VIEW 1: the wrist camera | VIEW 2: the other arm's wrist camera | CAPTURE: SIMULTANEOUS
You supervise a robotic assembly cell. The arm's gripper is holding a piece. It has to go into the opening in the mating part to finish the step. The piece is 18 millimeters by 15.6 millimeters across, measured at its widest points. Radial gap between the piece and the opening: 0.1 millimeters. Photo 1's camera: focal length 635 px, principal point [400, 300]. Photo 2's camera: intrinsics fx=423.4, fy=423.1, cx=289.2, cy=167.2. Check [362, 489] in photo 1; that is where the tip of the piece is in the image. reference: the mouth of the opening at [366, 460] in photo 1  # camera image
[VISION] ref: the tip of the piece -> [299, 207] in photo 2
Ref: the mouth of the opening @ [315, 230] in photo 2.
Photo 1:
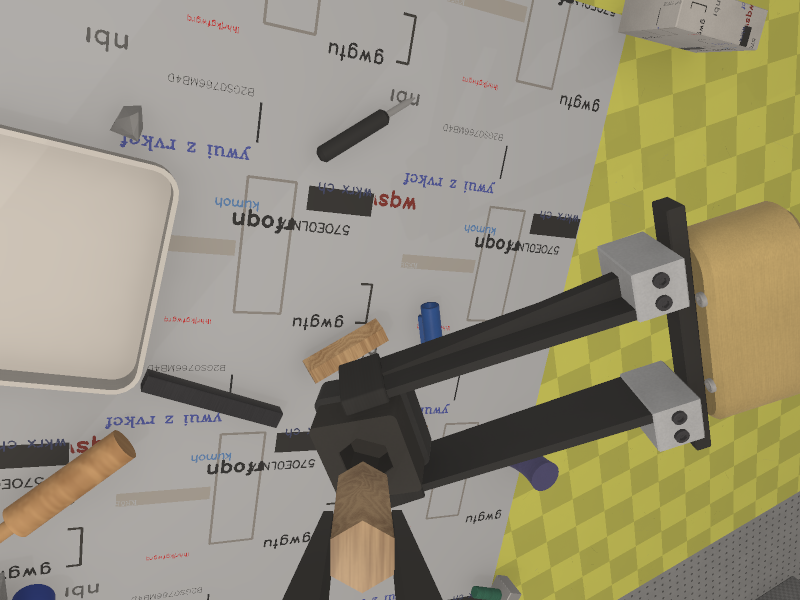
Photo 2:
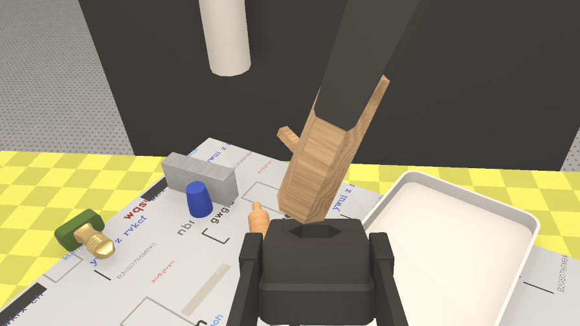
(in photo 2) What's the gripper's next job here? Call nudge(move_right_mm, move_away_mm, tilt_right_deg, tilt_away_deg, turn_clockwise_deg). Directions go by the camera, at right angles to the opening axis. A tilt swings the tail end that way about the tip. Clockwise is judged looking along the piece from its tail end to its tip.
nudge(5.1, -1.6, -22, 18, -17)
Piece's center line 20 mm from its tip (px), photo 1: [362, 511]
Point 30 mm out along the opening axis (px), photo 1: [348, 532]
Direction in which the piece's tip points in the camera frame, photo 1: [-0.06, -0.04, 1.00]
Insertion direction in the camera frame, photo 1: [0.12, -0.47, 0.88]
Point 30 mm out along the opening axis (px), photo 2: [314, 140]
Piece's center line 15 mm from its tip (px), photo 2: [316, 170]
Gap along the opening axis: 0.74 cm
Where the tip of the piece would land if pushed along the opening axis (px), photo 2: [300, 229]
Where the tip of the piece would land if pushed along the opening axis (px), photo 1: [366, 472]
